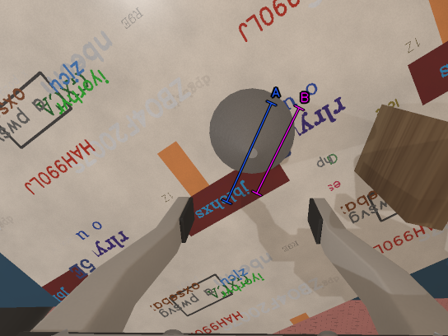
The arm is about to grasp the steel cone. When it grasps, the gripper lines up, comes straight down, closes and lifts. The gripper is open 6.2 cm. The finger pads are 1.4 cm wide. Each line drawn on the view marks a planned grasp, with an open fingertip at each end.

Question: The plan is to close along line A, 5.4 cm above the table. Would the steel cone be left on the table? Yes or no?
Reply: Yes
